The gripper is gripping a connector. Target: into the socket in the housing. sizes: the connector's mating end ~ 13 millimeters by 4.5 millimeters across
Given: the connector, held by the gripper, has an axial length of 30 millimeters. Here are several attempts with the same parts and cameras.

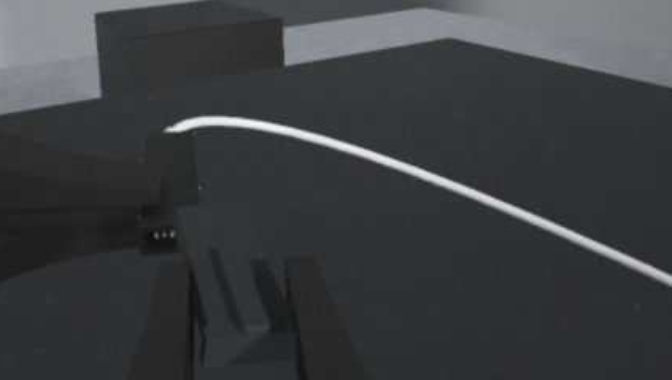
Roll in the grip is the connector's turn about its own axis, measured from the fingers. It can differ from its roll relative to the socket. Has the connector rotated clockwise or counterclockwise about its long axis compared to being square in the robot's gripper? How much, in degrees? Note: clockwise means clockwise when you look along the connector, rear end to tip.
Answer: 11° clockwise

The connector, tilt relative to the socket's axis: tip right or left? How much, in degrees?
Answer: 9° left

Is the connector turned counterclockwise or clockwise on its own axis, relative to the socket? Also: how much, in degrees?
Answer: 11° clockwise

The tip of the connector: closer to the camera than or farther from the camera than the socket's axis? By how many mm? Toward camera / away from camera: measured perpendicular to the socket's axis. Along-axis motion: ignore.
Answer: 26.6 mm closer
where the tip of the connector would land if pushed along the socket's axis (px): (199, 144)

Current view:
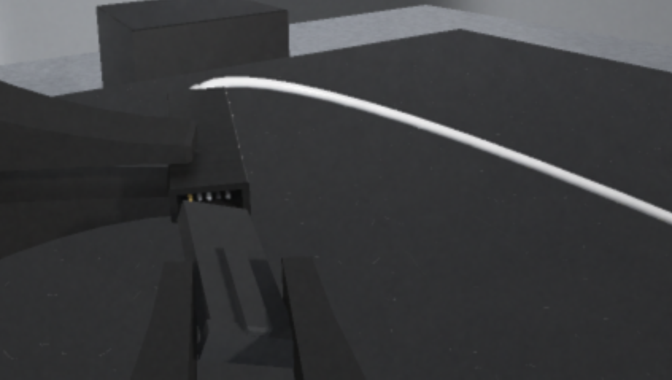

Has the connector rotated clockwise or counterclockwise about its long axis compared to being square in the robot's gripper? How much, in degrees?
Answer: 21° clockwise

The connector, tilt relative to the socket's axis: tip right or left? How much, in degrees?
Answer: 6° left

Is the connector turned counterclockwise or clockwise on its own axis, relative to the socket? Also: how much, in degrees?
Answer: 21° clockwise

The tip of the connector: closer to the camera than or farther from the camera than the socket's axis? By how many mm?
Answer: 3.2 mm closer
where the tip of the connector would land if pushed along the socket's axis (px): (209, 189)

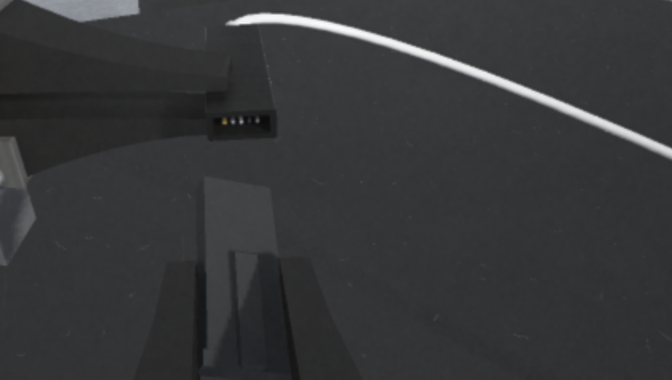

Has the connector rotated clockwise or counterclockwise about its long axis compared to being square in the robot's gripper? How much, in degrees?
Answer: 23° clockwise

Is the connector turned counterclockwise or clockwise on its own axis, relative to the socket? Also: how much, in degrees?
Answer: 23° clockwise

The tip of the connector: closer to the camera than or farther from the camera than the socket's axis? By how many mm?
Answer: 8.1 mm closer
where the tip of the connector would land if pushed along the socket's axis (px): (226, 98)

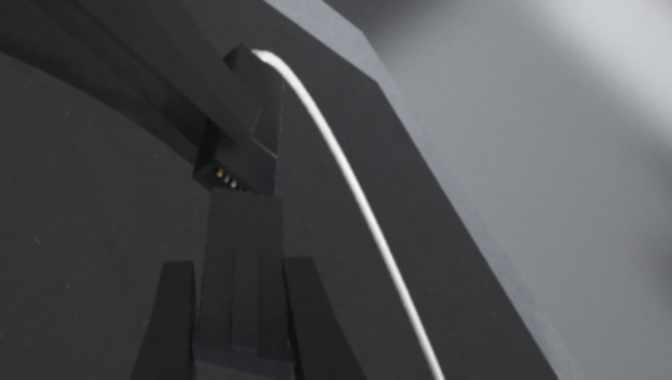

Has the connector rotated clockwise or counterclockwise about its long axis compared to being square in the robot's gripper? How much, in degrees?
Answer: 10° clockwise

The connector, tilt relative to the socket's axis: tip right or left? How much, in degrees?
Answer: 5° left

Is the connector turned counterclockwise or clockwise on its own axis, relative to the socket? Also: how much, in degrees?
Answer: 34° counterclockwise

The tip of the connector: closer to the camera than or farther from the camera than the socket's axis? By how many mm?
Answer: 8.6 mm closer
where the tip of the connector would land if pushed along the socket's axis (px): (250, 164)

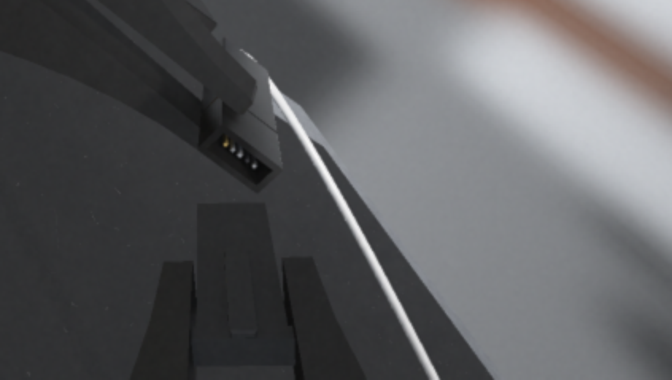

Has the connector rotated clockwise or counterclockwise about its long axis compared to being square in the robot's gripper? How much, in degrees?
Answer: 3° clockwise

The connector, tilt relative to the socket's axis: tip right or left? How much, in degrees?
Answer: 3° left

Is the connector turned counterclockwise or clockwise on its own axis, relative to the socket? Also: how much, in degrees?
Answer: 41° counterclockwise

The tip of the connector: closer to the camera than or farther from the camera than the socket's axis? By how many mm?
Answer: 4.0 mm farther
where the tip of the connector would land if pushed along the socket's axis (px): (230, 175)
